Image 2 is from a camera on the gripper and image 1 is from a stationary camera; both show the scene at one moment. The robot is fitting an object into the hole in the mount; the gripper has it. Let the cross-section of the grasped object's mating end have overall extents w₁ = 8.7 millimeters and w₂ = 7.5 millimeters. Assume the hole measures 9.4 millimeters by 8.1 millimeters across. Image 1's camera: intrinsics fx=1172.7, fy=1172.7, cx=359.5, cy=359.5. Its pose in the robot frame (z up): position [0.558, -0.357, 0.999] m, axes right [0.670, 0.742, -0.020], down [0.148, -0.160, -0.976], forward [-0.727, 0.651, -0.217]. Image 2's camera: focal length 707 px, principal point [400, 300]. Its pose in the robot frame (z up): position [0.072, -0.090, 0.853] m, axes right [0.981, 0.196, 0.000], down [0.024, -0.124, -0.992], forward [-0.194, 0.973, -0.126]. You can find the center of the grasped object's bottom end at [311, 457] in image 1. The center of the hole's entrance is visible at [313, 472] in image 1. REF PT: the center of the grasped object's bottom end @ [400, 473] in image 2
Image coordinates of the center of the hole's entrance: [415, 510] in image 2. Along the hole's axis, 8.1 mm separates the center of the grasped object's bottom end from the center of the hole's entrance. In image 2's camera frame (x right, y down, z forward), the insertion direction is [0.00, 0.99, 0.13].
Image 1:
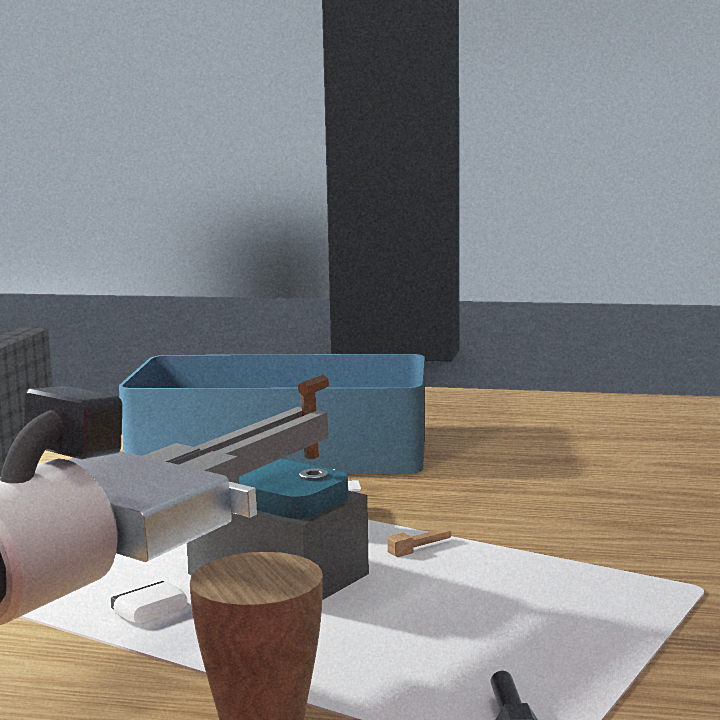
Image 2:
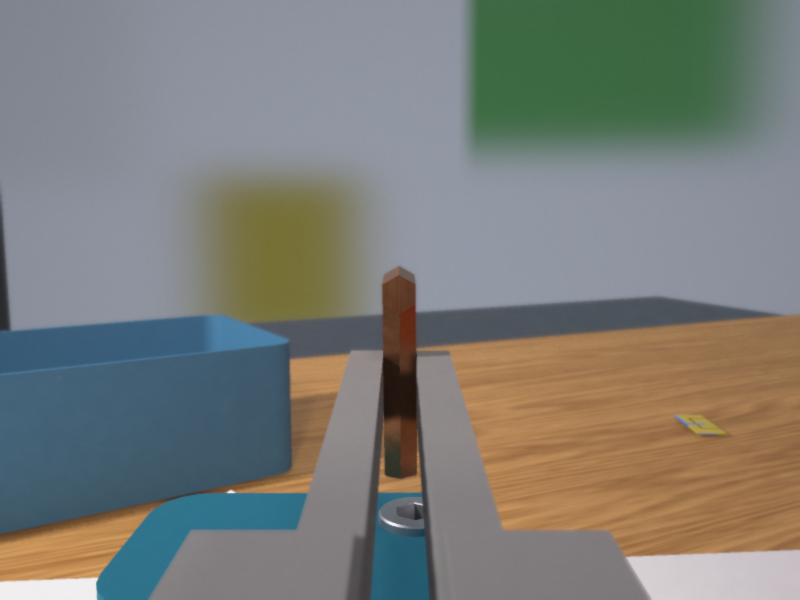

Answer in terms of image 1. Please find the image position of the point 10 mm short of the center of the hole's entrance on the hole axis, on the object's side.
[313, 456]
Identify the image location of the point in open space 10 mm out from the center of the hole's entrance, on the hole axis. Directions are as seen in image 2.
[415, 469]
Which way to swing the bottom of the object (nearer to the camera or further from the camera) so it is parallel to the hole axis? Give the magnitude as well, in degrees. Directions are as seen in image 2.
Nearer, 1.6°
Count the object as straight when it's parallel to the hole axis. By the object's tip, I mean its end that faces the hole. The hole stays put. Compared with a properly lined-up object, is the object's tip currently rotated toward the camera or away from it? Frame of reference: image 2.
The tip is rotated 1.6° away from the camera.
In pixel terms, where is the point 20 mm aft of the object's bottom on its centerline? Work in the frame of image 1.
[309, 425]
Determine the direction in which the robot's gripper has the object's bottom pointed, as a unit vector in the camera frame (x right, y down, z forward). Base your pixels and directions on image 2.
[0.01, 0.99, 0.15]
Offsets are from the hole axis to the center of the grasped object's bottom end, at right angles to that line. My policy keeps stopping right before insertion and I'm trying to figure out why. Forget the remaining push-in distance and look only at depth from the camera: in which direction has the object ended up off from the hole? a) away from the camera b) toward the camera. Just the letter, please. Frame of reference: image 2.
a
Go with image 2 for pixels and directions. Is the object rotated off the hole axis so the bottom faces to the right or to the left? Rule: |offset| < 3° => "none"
none
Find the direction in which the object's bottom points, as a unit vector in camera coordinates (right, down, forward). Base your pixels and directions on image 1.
[0.04, 0.97, 0.23]
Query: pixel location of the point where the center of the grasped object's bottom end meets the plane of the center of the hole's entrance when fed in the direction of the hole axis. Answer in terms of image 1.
[312, 470]
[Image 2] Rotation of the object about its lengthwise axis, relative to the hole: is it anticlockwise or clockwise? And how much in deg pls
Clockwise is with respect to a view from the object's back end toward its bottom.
Clockwise, 0.4°
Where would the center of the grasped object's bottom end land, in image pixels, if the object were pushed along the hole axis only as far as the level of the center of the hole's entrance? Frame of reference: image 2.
[400, 506]
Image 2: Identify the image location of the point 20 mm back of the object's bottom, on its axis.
[400, 390]
